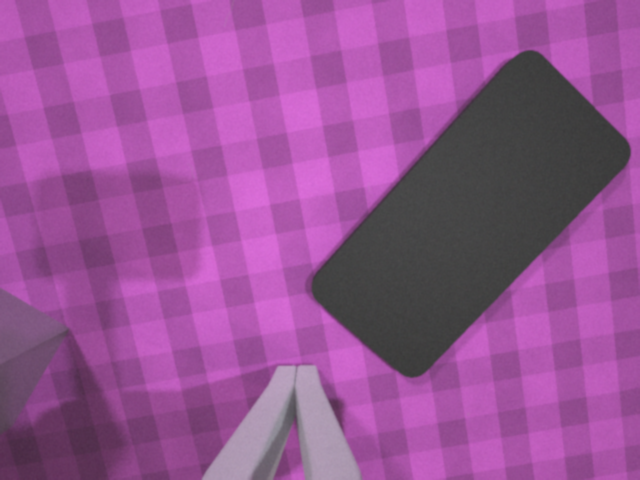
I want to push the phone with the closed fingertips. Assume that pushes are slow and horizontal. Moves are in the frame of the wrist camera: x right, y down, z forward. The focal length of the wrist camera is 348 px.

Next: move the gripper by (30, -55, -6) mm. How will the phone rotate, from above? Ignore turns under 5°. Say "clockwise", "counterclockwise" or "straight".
clockwise

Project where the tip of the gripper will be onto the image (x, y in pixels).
(360, 269)

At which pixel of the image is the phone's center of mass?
(464, 221)

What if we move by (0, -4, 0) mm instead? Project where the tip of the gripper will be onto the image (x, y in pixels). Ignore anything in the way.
(297, 374)

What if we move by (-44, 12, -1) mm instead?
(206, 409)
